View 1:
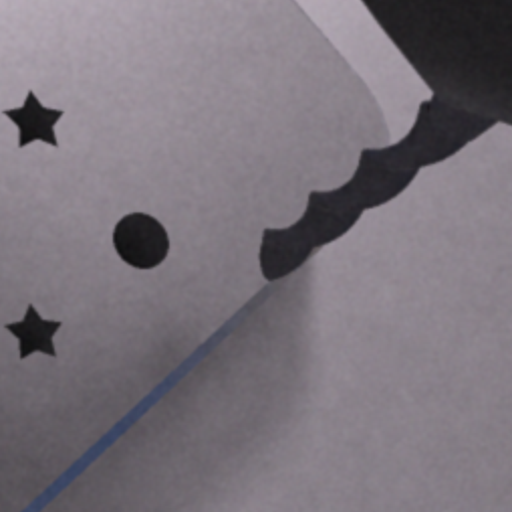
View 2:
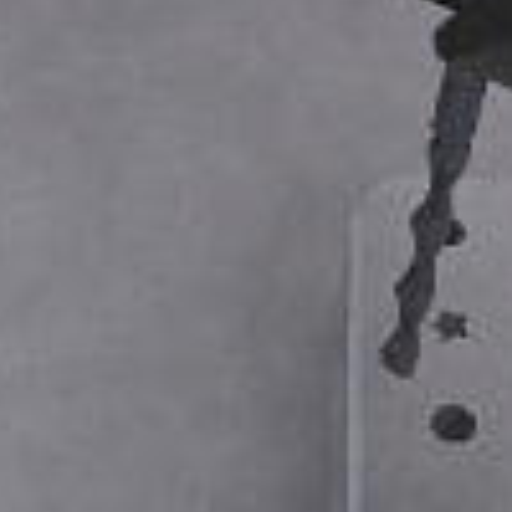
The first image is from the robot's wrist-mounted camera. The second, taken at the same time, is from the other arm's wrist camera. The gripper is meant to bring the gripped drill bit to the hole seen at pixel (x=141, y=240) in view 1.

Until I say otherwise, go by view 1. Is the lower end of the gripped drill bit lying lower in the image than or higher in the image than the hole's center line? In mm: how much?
lower, 4 mm
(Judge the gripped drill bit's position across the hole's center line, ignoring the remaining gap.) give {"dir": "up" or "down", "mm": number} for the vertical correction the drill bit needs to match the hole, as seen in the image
{"dir": "up", "mm": 4}
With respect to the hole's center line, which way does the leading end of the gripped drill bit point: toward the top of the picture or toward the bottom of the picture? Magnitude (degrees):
up, 2 degrees
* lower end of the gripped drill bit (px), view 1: [269, 257]
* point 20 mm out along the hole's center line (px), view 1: [237, 151]
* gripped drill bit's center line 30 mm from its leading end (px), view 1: [444, 122]
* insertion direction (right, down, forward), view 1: [-0.46, 0.21, 0.86]
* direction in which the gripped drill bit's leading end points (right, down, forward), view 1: [-0.42, 0.18, 0.89]
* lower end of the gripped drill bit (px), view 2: [396, 366]
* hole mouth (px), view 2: [453, 423]
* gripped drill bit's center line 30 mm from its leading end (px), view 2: [449, 142]
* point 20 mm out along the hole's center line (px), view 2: [489, 301]
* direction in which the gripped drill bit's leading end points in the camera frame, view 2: [-0.02, 0.55, 0.84]
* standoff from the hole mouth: 11 mm
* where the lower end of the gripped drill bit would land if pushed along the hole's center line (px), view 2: [379, 431]
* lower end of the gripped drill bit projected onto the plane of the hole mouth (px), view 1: [215, 298]
